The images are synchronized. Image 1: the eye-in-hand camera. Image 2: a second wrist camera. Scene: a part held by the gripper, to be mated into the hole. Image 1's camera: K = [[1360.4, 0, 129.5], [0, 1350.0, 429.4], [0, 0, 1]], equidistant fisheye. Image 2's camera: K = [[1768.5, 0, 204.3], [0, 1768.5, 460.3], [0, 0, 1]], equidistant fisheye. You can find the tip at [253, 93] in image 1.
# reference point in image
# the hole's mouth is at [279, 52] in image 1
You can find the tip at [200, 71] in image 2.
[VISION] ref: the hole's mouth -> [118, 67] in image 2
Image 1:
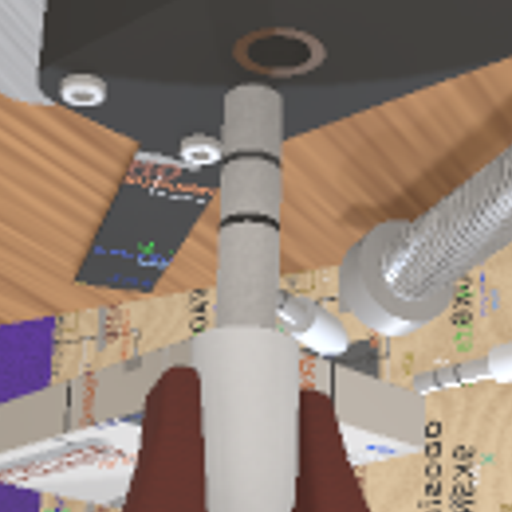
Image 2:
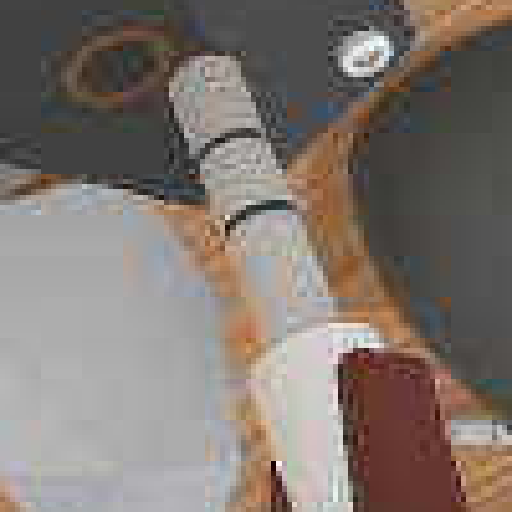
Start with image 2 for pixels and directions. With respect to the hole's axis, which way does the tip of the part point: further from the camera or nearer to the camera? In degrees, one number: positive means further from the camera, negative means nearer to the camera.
0

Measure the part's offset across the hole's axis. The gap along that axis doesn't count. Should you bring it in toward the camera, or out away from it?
In toward the camera

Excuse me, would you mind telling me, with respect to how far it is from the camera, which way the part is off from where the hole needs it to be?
Too far from the camera

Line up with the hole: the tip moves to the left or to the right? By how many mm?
left, 6.3 mm

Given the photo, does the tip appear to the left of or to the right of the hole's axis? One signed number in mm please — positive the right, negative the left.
6.3
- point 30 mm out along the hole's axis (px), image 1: [274, 313]
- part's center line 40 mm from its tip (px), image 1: [241, 440]
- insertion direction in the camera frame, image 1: [0.06, -0.96, 0.27]
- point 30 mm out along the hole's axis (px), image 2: [233, 356]
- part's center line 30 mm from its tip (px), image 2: [313, 361]
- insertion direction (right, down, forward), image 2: [-0.32, -0.85, 0.41]
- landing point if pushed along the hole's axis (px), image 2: [195, 60]
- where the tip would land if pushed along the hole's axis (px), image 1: [253, 82]

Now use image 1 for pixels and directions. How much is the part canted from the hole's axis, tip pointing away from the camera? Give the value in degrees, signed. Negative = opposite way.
1
